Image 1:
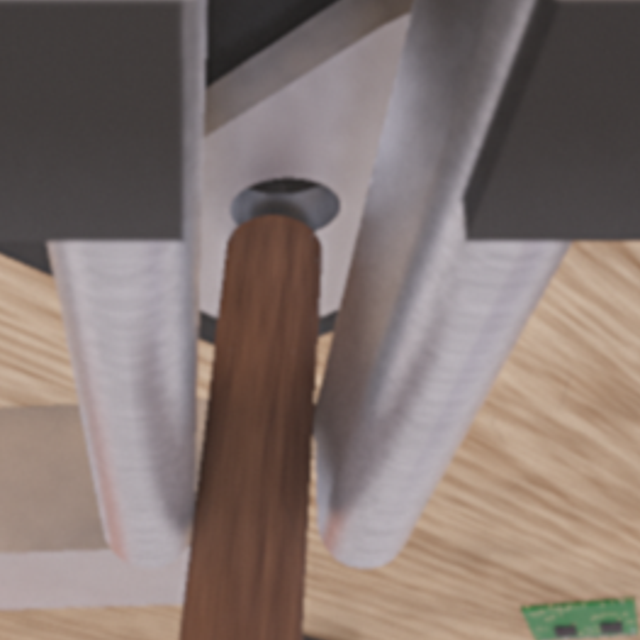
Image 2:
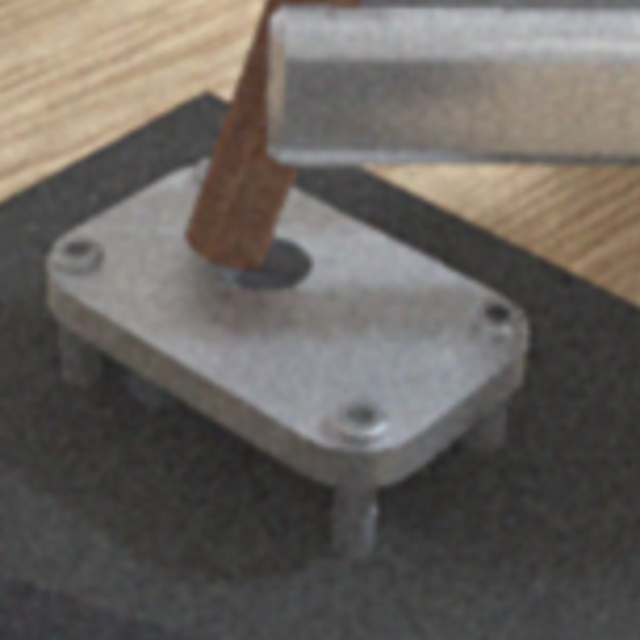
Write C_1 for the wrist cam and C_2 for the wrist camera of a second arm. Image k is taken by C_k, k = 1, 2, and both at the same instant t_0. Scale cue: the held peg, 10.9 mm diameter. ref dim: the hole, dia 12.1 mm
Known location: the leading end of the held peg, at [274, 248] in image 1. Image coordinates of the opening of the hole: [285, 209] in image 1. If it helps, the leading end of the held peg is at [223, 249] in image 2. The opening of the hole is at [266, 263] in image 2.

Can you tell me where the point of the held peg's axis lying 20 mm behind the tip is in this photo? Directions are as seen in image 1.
[262, 381]
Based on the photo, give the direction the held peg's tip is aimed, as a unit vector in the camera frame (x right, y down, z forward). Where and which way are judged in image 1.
[0.10, -0.79, 0.60]
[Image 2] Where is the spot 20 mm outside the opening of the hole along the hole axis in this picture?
[270, 132]
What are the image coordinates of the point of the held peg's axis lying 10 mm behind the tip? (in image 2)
[246, 183]
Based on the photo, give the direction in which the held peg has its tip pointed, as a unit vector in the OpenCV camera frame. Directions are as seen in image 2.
[-0.32, 0.86, 0.40]
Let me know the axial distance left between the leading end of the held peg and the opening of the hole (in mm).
1.6
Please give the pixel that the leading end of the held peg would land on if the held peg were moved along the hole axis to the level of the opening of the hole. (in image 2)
[222, 259]
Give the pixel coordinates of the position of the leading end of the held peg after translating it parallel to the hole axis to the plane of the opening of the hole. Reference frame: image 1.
[274, 235]
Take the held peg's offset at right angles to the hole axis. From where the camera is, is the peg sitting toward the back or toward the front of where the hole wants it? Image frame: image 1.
back
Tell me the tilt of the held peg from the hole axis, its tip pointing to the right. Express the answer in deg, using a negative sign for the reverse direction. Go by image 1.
+4
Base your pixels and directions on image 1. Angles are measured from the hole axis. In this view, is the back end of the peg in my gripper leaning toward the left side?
Yes
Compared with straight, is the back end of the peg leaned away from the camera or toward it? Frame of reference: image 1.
Toward the camera
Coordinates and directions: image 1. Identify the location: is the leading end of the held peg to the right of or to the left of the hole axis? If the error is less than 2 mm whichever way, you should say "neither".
neither
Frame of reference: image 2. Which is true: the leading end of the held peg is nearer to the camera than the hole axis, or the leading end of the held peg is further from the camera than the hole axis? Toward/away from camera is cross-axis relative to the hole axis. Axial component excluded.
Further
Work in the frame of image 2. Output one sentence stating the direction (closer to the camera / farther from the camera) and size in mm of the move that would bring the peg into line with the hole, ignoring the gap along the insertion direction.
Move it 0.7 mm closer to the camera.
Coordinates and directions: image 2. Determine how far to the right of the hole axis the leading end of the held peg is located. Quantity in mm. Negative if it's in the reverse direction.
-5.6
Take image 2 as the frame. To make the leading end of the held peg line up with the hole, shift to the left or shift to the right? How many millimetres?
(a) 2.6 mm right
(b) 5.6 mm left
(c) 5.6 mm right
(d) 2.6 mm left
c
